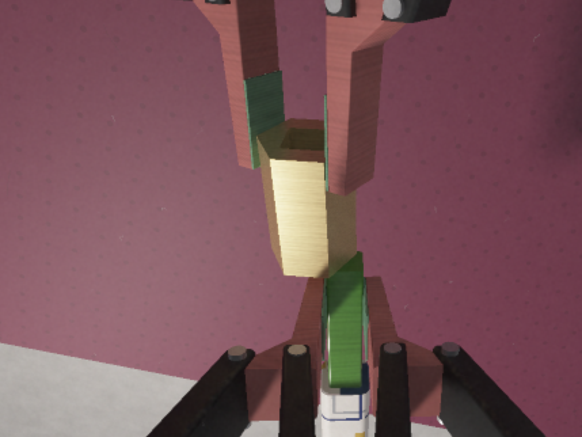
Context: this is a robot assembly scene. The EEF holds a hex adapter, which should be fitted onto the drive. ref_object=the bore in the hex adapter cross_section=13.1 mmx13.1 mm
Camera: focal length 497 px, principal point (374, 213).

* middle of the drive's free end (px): (344, 261)
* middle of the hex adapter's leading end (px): (313, 251)
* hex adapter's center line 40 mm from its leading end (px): (306, 151)
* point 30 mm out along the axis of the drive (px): (344, 182)
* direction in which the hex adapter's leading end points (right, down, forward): [-0.02, 0.80, 0.60]
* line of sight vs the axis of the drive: 56.5 degrees
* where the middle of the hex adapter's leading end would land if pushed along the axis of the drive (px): (314, 256)
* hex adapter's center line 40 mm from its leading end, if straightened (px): (309, 142)
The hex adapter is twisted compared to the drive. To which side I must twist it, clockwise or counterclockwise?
Counterclockwise
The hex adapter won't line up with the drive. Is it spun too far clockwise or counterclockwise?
It's spun 7.9° too far clockwise.
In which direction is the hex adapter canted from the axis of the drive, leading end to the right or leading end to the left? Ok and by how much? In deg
right, 1.1 degrees
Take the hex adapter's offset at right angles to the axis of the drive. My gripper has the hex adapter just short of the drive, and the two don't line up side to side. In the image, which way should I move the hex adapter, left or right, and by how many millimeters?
Right, 11 mm
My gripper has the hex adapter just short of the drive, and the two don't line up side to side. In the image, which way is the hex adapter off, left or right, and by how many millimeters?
Left, 11 mm
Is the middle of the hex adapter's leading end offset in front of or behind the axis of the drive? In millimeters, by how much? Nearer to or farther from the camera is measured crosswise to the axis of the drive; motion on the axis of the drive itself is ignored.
behind, 4 mm
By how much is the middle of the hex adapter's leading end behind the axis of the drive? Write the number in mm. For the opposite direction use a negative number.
4
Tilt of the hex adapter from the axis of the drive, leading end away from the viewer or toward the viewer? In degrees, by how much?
away, 8.7 degrees
